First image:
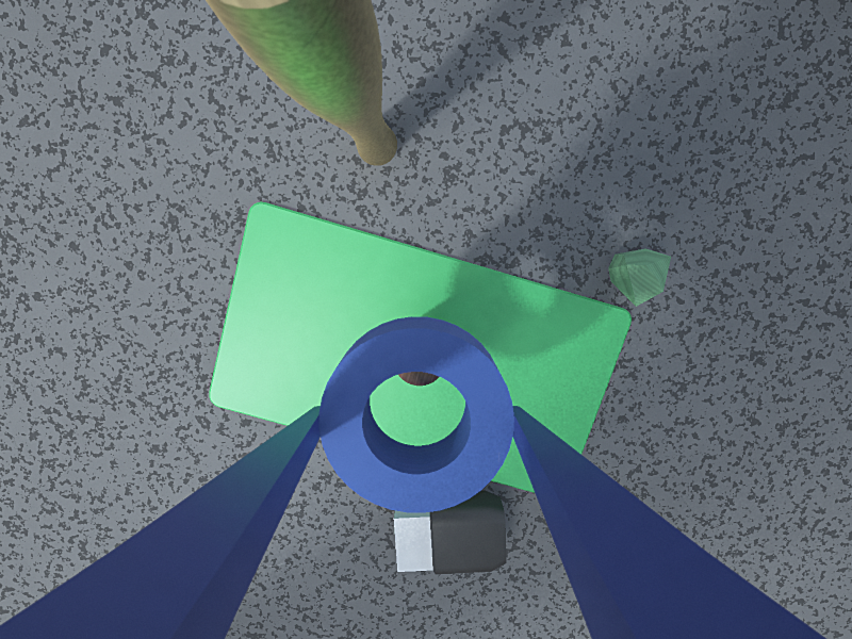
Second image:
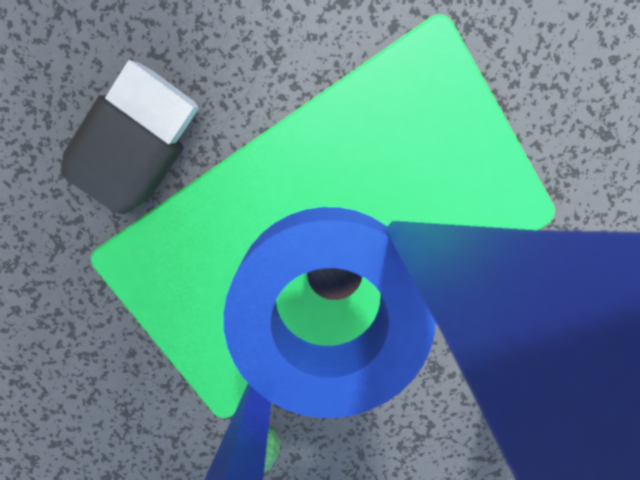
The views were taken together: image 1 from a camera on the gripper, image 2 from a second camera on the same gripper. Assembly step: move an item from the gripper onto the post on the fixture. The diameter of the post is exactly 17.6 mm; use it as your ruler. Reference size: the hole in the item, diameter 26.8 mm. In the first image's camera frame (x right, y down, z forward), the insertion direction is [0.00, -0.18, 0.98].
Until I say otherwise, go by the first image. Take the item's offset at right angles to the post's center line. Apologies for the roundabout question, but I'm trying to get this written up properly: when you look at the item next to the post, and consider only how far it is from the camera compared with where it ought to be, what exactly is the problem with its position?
It's too far from the camera
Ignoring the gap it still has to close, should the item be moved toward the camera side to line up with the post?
Yes
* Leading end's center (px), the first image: (417, 400)
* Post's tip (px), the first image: (419, 360)
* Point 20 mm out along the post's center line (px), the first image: (418, 379)
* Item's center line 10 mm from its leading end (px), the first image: (417, 414)
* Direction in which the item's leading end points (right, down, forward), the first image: [0.00, -0.18, 0.98]
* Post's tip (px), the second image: (334, 274)
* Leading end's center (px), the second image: (328, 298)
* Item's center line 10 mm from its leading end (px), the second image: (329, 313)
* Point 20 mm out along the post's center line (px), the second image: (337, 297)
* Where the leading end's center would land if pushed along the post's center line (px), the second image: (325, 265)
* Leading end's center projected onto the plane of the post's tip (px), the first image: (419, 372)
